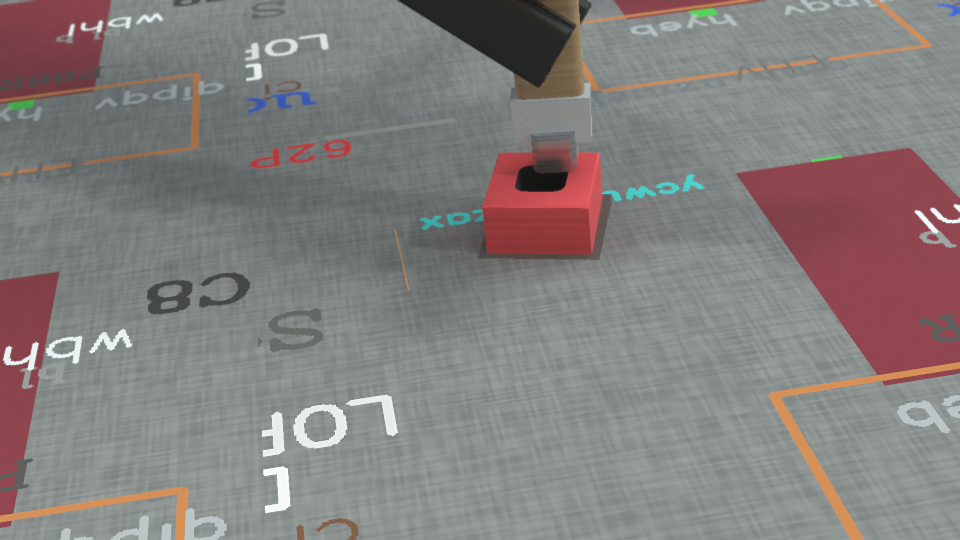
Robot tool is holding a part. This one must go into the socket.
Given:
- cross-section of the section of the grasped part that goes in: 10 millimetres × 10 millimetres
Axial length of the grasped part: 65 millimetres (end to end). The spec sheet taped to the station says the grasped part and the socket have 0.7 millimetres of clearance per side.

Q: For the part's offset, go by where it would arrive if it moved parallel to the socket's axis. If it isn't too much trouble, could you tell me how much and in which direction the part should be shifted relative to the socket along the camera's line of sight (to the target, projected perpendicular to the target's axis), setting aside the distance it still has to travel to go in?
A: 4.6 mm toward the camera

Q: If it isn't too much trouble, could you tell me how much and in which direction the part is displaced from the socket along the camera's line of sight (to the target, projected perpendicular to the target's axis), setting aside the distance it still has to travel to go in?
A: 4.6 mm away from the camera

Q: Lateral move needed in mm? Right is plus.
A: -3.5 mm

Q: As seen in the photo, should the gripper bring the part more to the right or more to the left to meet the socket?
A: It should bring it more to the left.

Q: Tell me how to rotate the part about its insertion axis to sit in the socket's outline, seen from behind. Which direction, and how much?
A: Clockwise, 6 degrees

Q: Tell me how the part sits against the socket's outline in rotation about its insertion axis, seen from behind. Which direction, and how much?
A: Counterclockwise, 6 degrees

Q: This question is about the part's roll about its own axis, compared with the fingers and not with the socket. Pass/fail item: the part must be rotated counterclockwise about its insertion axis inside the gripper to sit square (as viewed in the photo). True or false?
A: False

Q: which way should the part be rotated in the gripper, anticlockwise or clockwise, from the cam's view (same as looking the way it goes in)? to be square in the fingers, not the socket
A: clockwise
